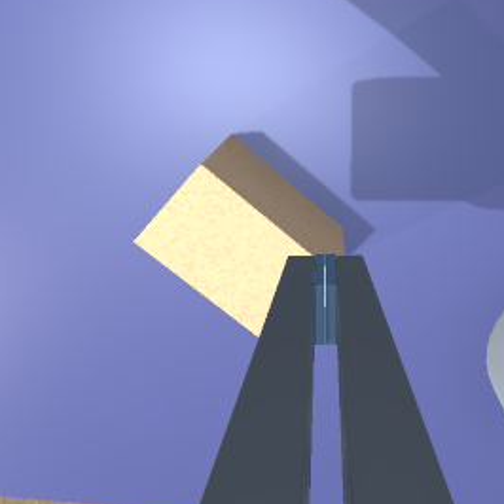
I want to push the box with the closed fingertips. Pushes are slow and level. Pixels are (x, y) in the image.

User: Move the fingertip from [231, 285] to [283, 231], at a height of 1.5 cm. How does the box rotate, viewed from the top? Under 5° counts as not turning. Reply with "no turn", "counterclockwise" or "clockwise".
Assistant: counterclockwise
